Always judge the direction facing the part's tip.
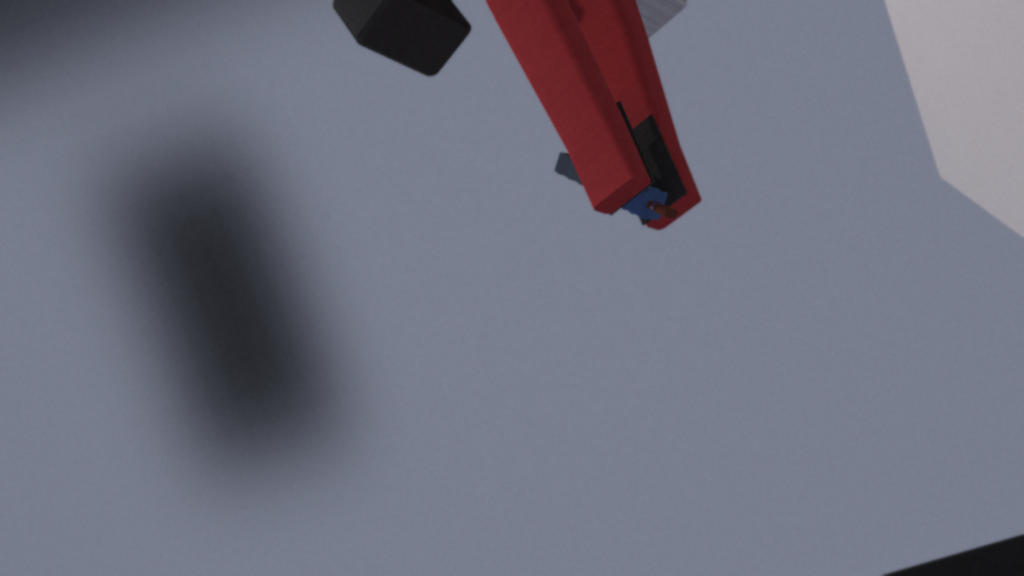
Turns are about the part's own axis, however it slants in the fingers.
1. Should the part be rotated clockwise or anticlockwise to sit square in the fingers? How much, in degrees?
Clockwise, 7.8°
